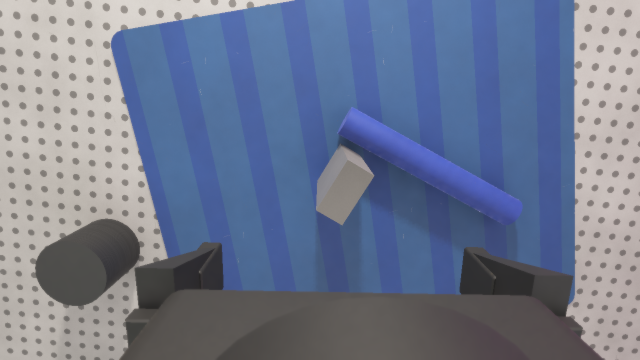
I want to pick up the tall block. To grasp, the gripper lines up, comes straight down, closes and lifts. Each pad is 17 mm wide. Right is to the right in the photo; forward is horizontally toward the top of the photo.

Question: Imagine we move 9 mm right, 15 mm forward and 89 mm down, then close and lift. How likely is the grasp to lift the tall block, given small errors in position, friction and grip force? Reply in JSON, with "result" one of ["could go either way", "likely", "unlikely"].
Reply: {"result": "could go either way"}

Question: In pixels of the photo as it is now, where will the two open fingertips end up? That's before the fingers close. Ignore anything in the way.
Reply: (272, 181) and (423, 184)

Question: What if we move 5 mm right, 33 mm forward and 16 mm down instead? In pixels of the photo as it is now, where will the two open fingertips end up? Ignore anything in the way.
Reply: (240, 177) and (465, 181)

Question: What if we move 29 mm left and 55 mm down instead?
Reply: (197, 220) and (371, 224)

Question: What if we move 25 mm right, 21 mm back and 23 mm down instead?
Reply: (289, 283) and (490, 287)

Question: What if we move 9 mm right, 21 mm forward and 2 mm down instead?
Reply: (243, 215) and (485, 219)
